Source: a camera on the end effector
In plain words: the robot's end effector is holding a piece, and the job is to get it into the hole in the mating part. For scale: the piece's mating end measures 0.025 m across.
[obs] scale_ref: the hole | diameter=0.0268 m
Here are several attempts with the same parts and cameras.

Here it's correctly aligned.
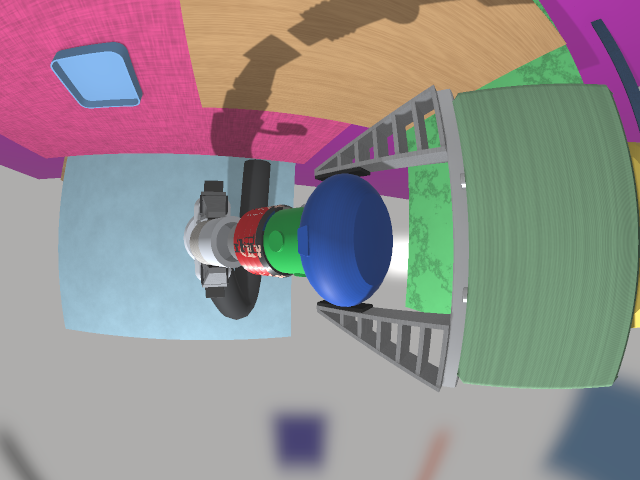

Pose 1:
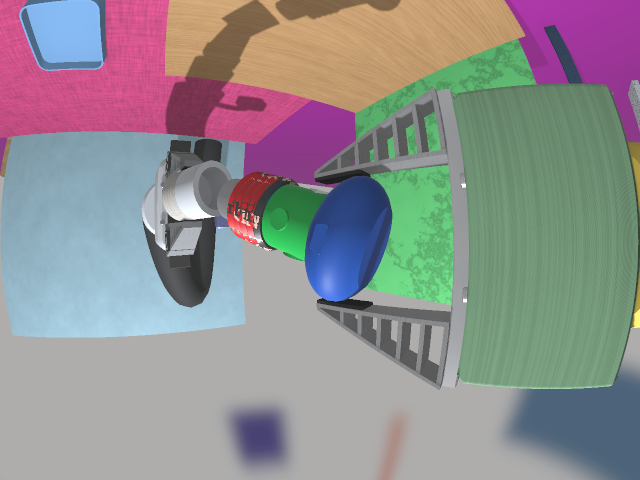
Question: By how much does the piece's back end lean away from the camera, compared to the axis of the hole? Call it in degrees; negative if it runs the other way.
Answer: -9
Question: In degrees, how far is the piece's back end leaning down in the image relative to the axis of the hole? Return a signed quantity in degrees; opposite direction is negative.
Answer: 18
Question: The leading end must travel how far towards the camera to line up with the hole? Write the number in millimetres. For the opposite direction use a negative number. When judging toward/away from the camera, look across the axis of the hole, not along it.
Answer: 3.3
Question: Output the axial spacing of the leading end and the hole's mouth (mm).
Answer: 10.0

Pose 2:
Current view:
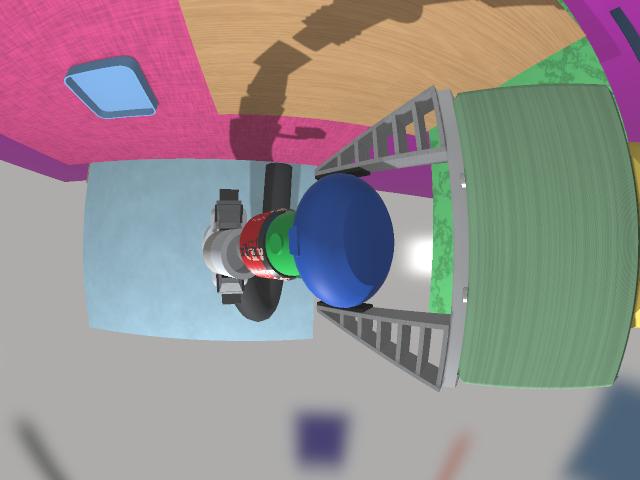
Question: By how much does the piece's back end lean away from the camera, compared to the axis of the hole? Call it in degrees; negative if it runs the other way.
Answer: 0
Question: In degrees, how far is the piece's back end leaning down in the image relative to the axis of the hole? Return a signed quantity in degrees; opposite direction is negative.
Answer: -2
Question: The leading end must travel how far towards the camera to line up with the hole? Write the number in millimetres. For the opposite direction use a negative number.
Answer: 0.9
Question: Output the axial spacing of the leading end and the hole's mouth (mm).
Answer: 9.1

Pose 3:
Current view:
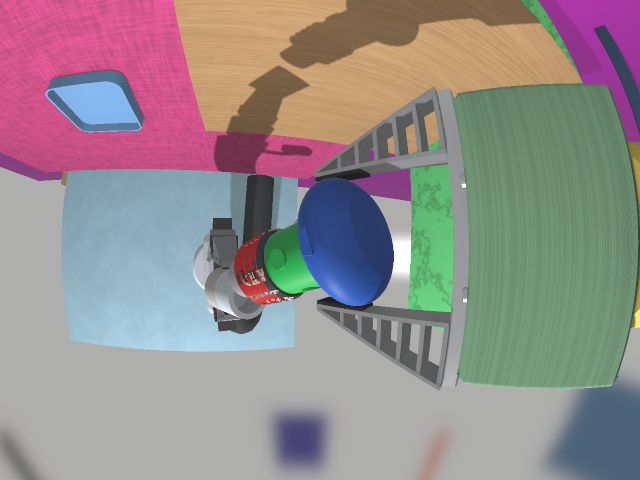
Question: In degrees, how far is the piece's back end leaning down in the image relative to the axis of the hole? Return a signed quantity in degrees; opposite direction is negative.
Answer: -16
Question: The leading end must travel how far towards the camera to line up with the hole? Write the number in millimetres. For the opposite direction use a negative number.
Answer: -15.6
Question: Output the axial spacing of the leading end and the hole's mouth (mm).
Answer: 11.6

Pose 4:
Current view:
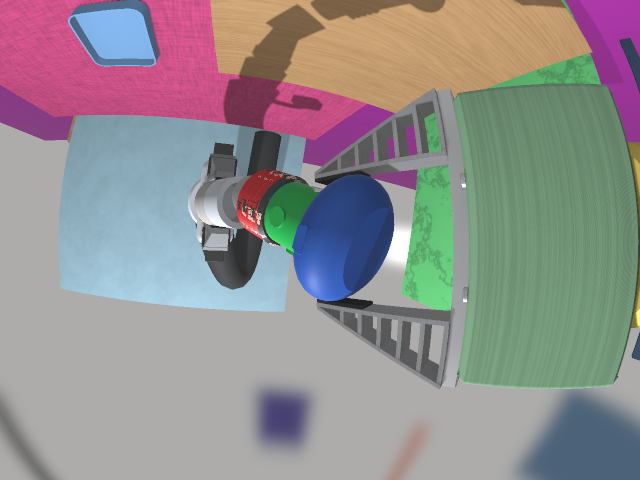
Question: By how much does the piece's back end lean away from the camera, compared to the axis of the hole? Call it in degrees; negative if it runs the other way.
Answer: -2
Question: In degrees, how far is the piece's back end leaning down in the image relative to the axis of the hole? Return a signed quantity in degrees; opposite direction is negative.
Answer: 15
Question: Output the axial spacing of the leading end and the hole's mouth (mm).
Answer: 9.4

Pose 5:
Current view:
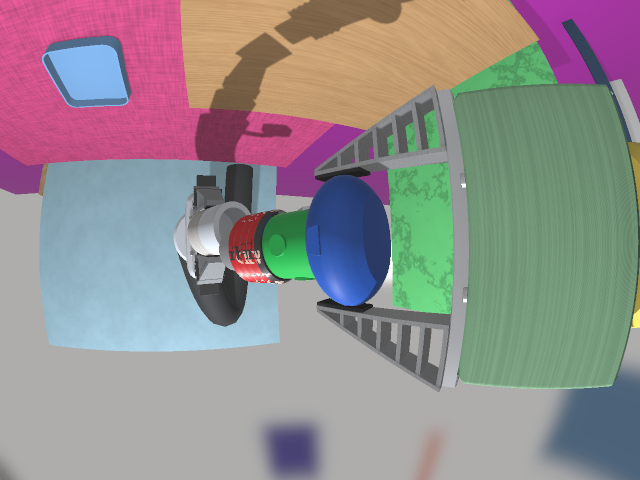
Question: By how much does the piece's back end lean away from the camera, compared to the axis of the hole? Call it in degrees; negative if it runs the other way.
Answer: 2
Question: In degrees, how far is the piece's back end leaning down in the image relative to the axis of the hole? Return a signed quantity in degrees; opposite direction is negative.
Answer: 0
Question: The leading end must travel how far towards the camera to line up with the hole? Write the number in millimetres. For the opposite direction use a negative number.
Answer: -8.6
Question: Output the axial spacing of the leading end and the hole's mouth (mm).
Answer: 7.1

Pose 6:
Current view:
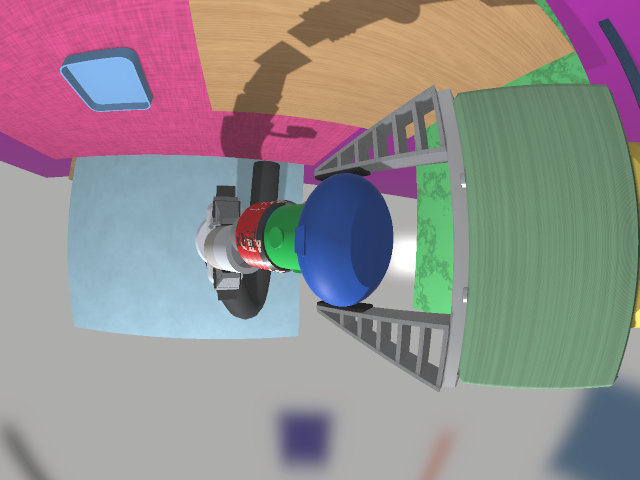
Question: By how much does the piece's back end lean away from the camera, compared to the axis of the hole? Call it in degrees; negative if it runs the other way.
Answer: 0
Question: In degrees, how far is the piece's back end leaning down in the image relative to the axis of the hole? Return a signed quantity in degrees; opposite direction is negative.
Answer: 3
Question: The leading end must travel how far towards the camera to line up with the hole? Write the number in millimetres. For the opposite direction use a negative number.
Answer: -8.0
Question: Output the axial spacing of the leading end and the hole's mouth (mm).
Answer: 10.0
